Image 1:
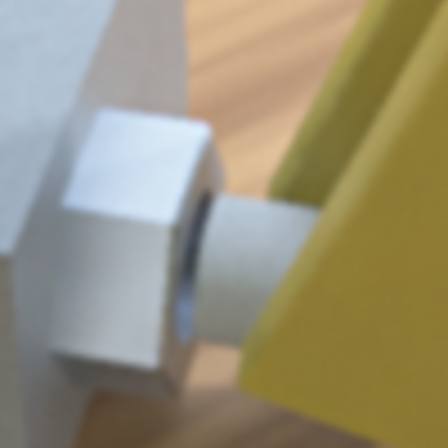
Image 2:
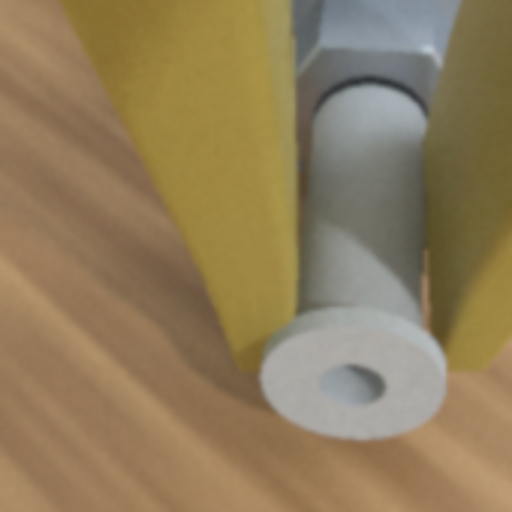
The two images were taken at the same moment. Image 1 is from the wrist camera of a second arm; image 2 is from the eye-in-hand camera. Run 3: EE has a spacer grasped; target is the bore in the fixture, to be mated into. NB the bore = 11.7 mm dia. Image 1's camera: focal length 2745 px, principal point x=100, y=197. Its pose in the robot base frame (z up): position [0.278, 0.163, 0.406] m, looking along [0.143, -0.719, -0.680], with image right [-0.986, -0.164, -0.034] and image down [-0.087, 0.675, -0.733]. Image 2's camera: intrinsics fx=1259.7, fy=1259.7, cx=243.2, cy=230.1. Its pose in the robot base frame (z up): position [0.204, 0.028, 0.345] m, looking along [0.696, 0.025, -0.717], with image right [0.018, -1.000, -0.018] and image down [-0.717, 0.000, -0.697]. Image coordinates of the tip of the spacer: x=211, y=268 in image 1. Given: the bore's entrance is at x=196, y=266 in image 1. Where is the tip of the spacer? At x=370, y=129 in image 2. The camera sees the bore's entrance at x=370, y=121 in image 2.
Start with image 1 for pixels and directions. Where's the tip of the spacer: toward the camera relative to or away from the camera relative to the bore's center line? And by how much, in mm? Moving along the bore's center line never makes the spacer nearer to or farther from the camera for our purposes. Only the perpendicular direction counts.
0 mm
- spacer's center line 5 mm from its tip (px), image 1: x=276, y=279
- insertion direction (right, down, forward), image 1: [-0.97, -0.15, 0.21]
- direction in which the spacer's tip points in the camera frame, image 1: [-0.96, -0.16, 0.21]
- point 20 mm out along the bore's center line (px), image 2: x=360, y=269
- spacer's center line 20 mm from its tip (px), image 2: x=359, y=279
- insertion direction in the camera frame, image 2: [0.11, -0.71, 0.69]
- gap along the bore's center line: 1 mm
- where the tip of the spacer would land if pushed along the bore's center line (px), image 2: x=371, y=122
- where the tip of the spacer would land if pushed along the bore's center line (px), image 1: x=196, y=266
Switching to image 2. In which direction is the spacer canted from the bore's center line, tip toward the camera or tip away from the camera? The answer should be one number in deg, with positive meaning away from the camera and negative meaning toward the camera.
0
